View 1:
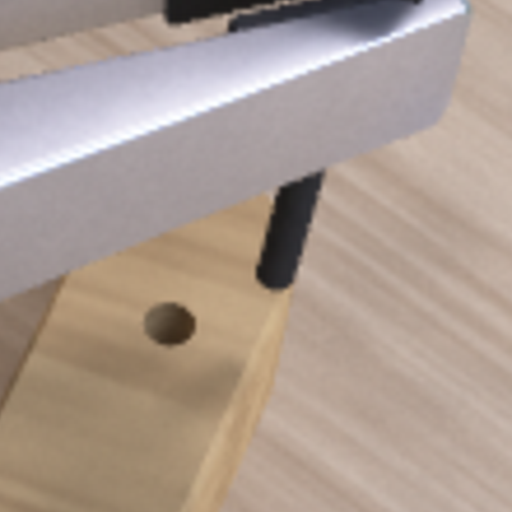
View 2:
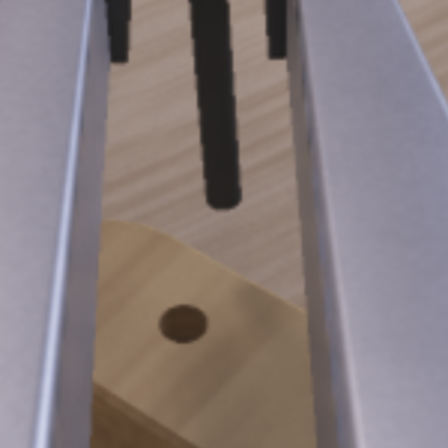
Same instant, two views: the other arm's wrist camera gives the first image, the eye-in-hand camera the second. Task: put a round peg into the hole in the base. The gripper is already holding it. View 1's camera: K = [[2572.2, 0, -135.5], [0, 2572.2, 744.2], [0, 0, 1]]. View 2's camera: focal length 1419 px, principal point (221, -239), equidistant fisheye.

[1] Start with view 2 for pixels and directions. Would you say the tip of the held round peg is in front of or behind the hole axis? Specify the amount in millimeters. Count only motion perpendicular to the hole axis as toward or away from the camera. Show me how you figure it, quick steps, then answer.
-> View 2: leading end at (223, 200), hole at (183, 323)
View 1: leading end at (274, 277), hole at (169, 324)
Let g be the gap along the axis, d the offset away from view 2's camera, and s the offset to the right in view 2
s ≈ 5.2 mm
In view 2 it looks 13.8 mm out along the axis: 0.61 g + 0.79 d - 0.02 s = 13.8
In view 1 it looks 10.1 mm across the axis (right is positive): 0.91 d + 0.42 s = 10.1
Solving: g = 11.5 mm, d = 8.7 mm
Answer: Behind, 8.7 mm

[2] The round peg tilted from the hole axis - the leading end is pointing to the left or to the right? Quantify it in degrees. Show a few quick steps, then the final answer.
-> Leading end at (223, 200)
20 mm back along its center line: (213, 61)
If it were straight, that would be at (220, 71)
The difference has a component of 6.4 px to the left
At about 9.63 px/mm, that's 6.4 / 9.63 = 0.7 mm
Its tail end leans asin(0.7 / 20) = 2° that way, so its leading end points to the right
Answer: Right, 2°

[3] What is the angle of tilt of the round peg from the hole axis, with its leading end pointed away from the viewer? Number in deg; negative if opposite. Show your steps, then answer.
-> If it were straight, the round peg would be seen about 42° from end-on
It's seen about 47° from end-on
Its tail end leans 47 - 42 = 5° away from the viewer, so its leading end points toward the viewer
Answer: -5
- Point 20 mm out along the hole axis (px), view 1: (184, 206)
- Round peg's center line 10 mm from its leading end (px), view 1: (292, 211)
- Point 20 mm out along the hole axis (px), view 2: (176, 208)
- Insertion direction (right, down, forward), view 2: [0.02, 0.87, 0.50]
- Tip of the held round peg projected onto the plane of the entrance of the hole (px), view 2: (225, 264)
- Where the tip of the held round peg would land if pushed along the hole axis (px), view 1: (262, 342)

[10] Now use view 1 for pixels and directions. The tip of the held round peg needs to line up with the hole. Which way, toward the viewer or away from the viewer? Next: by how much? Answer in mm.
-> Away, 0.7 mm
